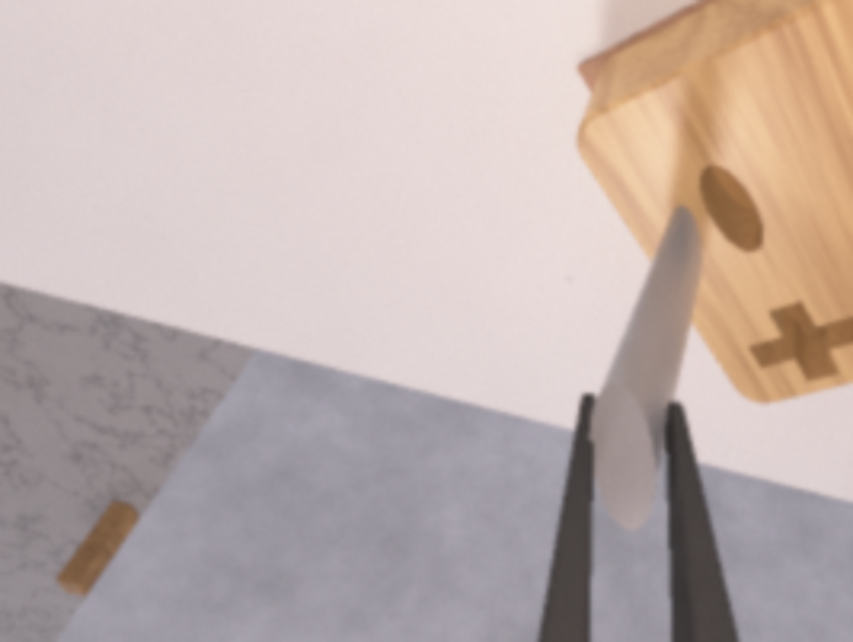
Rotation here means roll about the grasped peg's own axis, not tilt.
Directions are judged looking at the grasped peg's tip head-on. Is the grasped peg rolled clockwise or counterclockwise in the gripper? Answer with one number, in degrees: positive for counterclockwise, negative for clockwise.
-14
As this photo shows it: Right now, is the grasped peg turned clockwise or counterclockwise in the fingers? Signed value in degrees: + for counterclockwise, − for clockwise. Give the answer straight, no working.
14
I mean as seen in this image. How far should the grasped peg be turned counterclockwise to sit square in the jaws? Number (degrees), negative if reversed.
-14
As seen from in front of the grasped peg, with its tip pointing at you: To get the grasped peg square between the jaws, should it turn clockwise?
No
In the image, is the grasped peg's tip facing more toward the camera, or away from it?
Away
